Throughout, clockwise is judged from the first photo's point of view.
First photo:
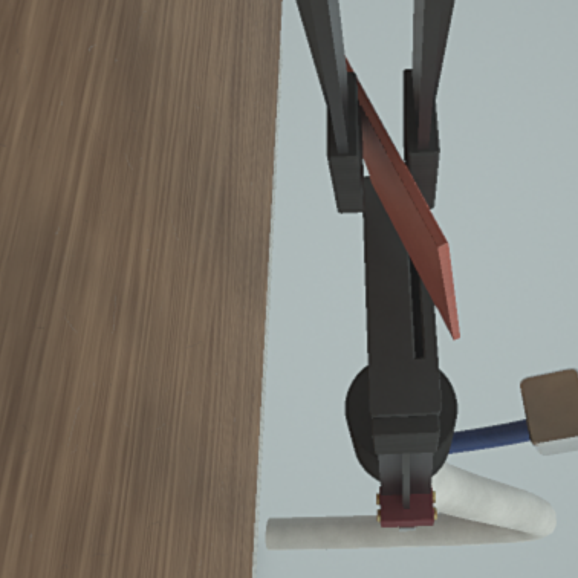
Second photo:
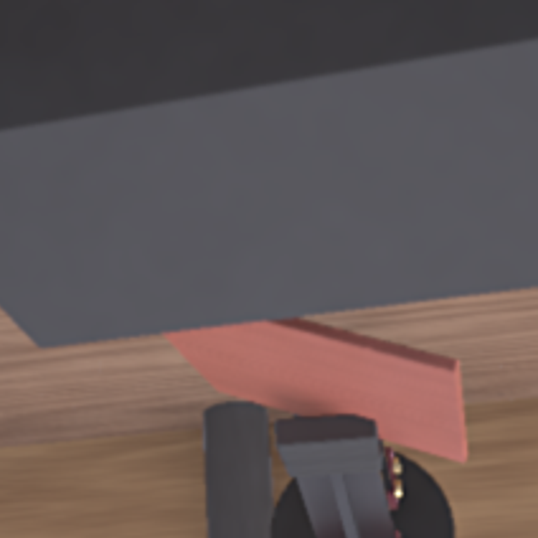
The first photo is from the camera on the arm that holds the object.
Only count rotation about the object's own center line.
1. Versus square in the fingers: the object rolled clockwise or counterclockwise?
Counterclockwise
